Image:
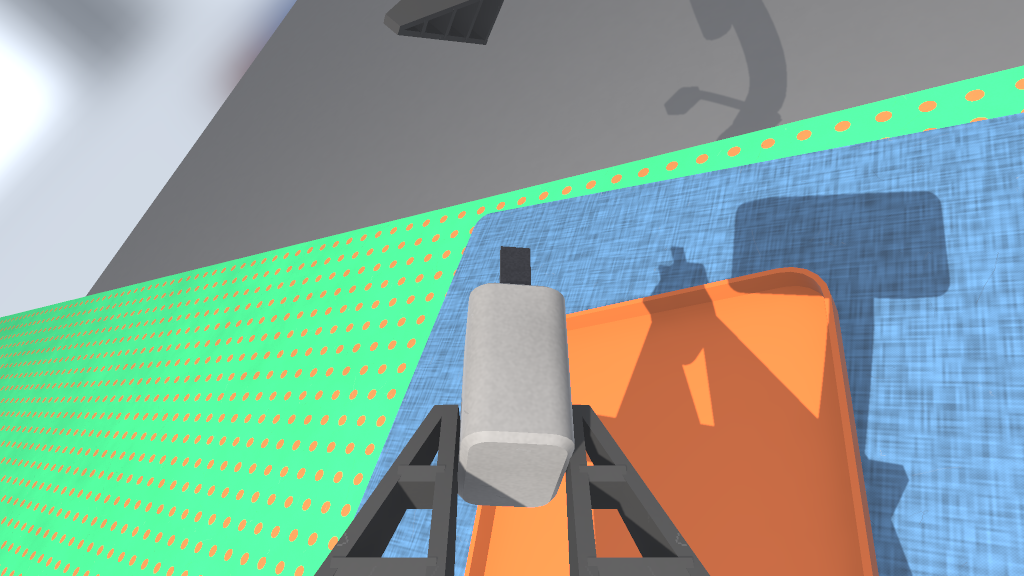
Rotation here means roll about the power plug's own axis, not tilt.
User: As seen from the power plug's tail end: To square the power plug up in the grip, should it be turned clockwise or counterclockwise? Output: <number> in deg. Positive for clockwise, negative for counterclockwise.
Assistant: -6.1
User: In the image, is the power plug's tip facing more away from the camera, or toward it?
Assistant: Away
